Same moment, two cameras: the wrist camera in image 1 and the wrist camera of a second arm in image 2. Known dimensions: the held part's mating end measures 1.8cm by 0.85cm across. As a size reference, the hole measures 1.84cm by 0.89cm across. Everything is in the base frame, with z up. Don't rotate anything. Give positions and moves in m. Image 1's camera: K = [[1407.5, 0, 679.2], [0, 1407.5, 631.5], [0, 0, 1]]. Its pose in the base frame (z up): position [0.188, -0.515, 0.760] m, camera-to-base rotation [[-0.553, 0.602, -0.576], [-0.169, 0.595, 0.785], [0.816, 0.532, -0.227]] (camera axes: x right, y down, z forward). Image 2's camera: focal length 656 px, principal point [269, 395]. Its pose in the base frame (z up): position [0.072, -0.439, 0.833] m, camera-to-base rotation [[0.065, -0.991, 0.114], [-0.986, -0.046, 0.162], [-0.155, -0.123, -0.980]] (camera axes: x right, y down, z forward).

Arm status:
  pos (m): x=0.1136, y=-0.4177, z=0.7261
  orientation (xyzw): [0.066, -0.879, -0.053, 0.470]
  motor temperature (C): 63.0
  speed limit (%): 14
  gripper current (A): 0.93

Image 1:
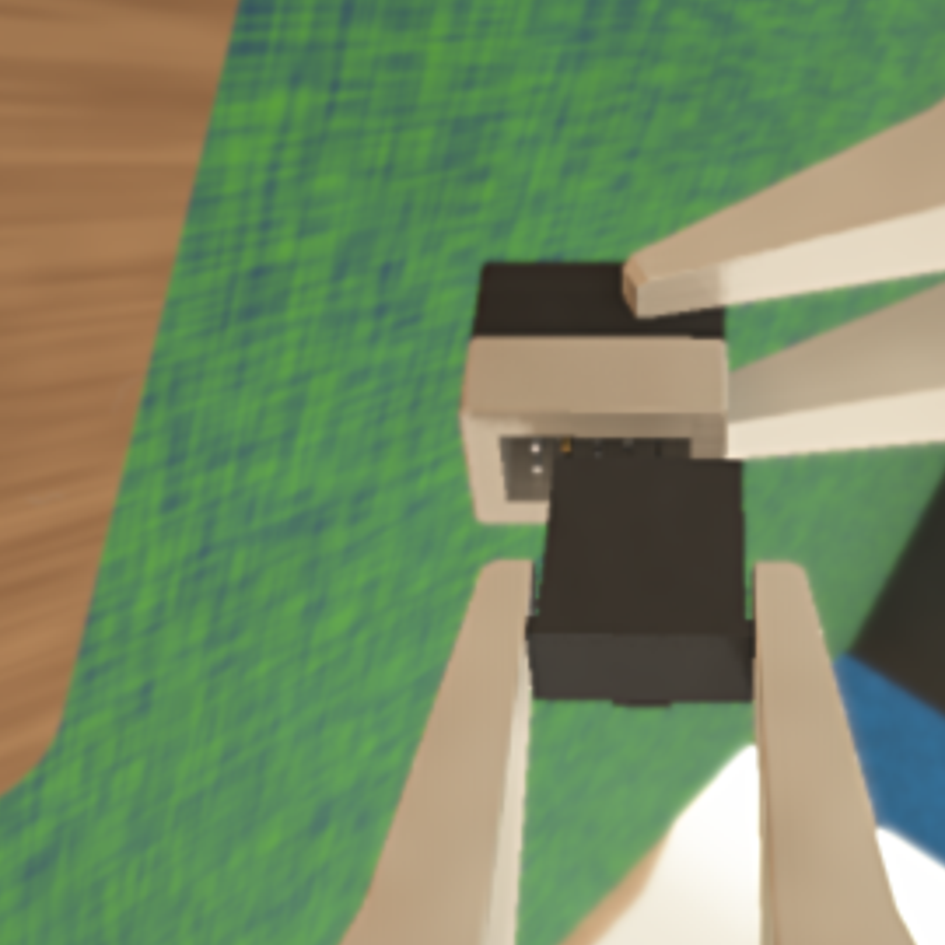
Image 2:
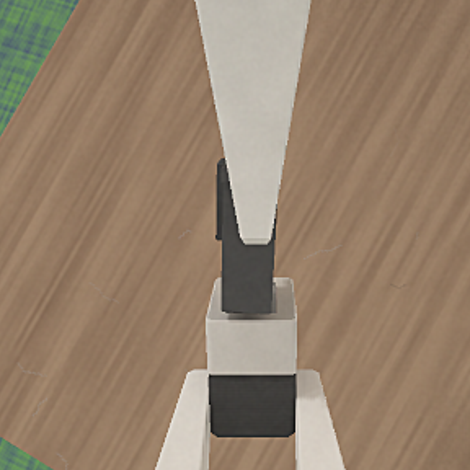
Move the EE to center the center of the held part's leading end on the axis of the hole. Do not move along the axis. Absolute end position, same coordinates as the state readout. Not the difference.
x=0.1165, y=-0.4176, z=0.7217
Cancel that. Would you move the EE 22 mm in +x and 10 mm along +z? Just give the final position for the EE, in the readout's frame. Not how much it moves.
x=0.1356, y=-0.4177, z=0.7361
